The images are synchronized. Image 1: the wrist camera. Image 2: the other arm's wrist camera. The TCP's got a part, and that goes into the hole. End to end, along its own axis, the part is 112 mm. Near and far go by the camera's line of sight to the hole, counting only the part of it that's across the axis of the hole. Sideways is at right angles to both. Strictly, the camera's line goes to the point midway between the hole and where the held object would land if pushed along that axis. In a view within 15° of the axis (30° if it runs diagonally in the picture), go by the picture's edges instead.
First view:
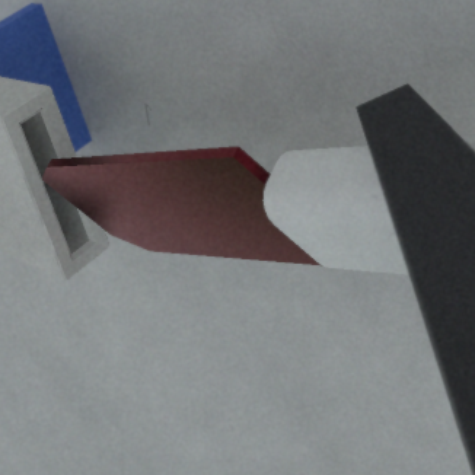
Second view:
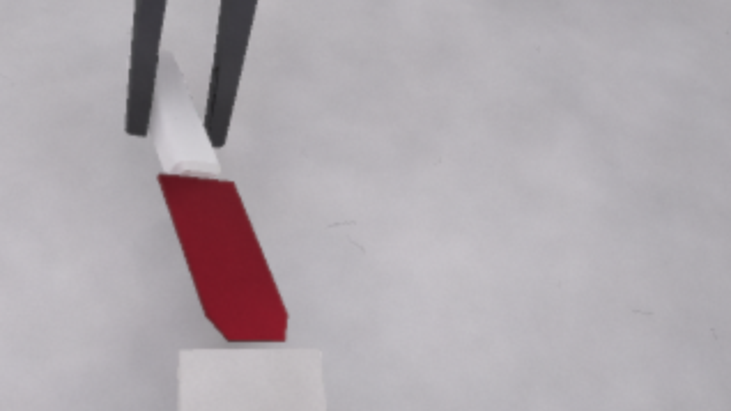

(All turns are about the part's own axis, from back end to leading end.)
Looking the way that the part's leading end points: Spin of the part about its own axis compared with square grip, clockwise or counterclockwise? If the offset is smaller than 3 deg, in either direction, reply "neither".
counterclockwise
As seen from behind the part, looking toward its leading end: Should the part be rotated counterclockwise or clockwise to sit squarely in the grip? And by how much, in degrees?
10 deg clockwise
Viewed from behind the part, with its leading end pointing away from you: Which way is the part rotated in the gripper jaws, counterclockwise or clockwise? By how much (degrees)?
10 deg counterclockwise
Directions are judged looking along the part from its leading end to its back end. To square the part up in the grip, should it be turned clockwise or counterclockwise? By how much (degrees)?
10 deg counterclockwise
